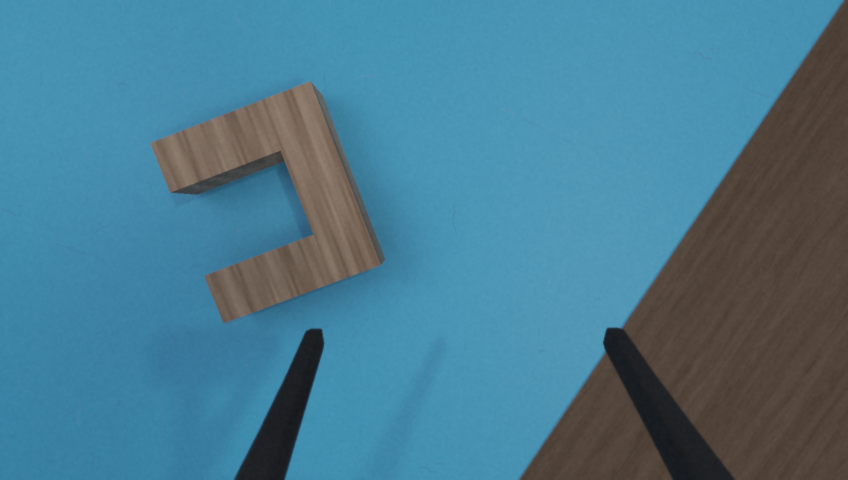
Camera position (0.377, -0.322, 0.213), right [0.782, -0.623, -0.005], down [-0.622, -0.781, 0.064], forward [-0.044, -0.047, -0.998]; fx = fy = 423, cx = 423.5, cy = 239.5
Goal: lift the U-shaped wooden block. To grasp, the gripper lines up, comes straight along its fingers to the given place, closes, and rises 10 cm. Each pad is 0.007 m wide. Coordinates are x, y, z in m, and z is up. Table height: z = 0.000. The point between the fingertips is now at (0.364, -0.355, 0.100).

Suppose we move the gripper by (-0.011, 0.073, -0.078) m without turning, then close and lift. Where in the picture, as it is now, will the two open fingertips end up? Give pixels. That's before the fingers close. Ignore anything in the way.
(244, 175) and (414, 174)

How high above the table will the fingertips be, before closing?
0.022 m

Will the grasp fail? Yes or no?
Yes

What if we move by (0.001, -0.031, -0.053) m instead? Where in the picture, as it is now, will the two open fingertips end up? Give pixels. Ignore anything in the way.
(406, 356) and (597, 355)

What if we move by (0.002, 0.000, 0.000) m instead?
(328, 332) and (610, 331)

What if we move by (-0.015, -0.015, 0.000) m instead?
(313, 412) and (591, 411)

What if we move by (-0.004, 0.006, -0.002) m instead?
(299, 324) and (576, 323)

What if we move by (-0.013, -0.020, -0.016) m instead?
(344, 398) and (588, 397)

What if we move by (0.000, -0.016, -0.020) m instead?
(369, 356) and (607, 355)

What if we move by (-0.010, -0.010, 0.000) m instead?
(318, 388) and (596, 388)
